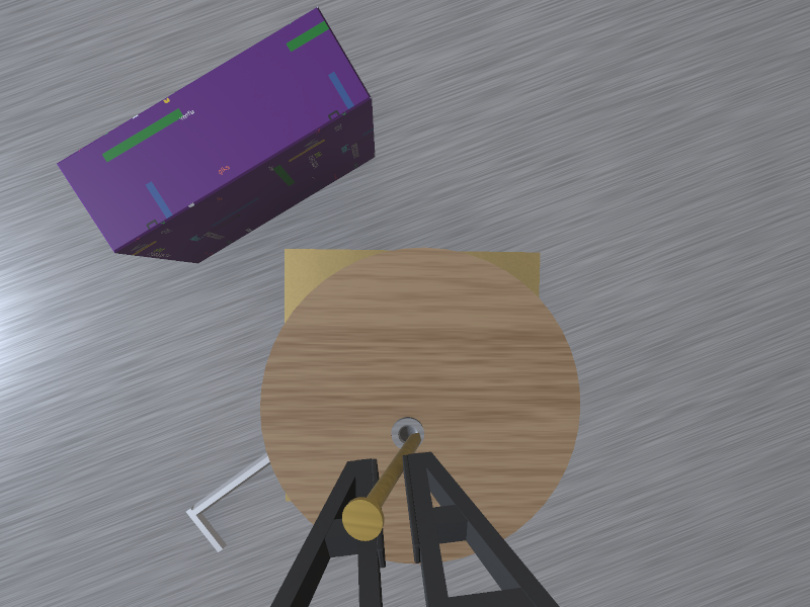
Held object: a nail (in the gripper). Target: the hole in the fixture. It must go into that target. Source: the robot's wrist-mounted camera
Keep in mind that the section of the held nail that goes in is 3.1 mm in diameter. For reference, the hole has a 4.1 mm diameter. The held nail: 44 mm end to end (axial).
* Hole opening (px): (407, 434)
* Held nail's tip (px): (418, 433)
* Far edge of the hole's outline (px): (409, 442)
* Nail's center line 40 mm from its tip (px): (370, 508)
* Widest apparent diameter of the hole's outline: 16 px
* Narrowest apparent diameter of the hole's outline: 16 px
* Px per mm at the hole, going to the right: 4.0
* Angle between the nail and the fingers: 38°
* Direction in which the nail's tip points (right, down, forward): [0.24, -0.08, 0.97]
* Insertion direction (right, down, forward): [-0.04, -0.06, 1.00]
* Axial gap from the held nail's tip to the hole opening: 0.2 mm
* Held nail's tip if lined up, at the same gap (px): (408, 434)
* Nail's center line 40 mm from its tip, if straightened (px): (436, 506)
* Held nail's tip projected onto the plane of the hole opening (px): (418, 433)
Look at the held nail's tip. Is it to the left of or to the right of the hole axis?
Right
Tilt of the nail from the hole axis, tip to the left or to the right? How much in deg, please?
Right, 16°
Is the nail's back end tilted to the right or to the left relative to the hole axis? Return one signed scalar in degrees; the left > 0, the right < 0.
16
